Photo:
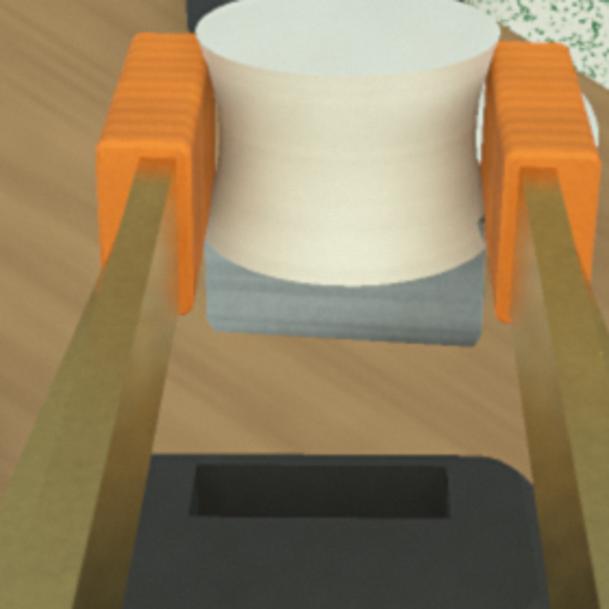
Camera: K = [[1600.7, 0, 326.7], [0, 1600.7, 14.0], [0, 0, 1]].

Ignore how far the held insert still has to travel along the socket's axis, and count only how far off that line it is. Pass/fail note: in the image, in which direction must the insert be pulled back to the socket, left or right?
Left

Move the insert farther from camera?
Yes

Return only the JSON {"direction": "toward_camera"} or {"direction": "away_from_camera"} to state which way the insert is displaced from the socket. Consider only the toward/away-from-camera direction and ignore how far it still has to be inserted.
{"direction": "toward_camera"}

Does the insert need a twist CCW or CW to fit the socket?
It needs a 6° twist CCW.

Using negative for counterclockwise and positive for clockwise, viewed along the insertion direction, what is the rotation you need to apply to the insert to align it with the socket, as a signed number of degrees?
-6°

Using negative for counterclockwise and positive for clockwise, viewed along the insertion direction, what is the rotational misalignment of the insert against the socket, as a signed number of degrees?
+6°

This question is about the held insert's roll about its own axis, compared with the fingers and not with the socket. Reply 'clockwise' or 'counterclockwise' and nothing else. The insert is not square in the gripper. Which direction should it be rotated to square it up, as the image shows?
counterclockwise
